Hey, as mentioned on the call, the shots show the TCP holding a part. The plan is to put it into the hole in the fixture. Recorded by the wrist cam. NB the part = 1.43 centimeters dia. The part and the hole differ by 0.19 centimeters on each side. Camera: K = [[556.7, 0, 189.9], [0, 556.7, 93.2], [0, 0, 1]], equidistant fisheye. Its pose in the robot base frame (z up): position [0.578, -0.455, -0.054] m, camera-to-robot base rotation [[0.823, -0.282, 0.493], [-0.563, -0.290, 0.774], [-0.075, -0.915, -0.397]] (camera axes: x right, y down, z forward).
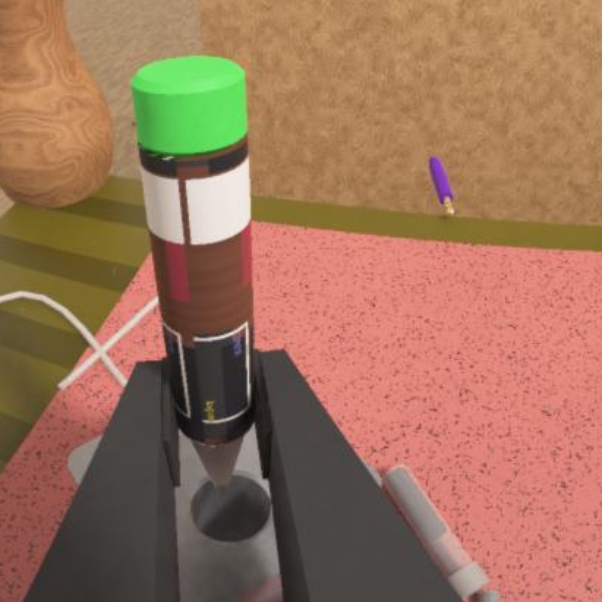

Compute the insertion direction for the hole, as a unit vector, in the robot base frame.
[0.00, 0.00, -1.00]

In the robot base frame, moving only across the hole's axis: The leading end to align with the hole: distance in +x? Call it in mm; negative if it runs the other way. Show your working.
Move right ≈ 1.6 mm, along [0.84, -0.55, 0.00]
Move away from the camera ≈ -0.1 mm, along [0.55, 0.84, 0.00]
x: 1.6 × 0.84 + -0.1 × 0.55 = 1.3 mm
So: 1.3

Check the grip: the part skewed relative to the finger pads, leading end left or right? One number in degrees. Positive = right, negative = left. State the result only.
0

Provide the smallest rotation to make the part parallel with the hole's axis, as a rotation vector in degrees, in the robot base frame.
[5, -3, 0]

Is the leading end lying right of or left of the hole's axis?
left

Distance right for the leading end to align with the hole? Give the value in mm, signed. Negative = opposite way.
1.6

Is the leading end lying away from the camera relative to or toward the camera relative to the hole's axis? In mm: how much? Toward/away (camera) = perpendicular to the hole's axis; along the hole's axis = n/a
away, 0.1 mm

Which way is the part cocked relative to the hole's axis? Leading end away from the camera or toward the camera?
toward

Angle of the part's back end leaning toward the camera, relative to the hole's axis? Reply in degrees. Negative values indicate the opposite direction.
-6

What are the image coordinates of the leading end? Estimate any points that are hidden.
(222, 494)

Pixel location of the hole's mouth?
(230, 506)

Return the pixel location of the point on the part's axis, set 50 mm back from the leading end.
(208, 333)

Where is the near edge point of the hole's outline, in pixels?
(233, 540)

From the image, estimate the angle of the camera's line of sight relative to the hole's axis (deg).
24°

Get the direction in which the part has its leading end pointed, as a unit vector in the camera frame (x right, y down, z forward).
[0.08, 0.95, 0.30]

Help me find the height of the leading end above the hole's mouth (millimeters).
6.9 mm

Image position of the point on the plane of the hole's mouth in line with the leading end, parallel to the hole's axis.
(223, 506)
